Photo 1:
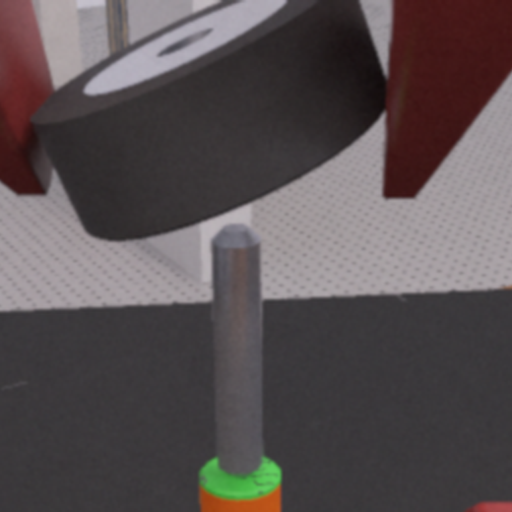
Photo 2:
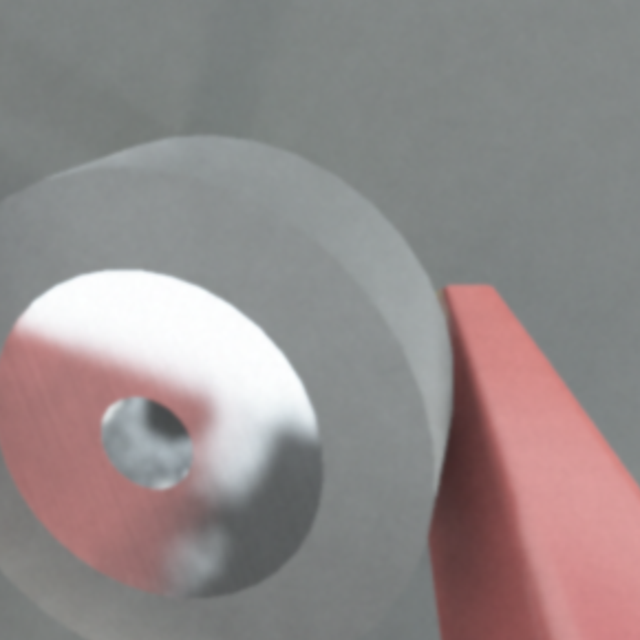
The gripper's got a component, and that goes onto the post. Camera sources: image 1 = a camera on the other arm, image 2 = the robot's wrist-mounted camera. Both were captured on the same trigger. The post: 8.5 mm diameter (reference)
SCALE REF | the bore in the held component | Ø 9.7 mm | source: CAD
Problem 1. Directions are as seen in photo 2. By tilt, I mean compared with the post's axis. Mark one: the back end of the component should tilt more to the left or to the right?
right
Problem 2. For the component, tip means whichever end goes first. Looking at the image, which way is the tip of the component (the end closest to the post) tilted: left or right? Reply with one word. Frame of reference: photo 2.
right
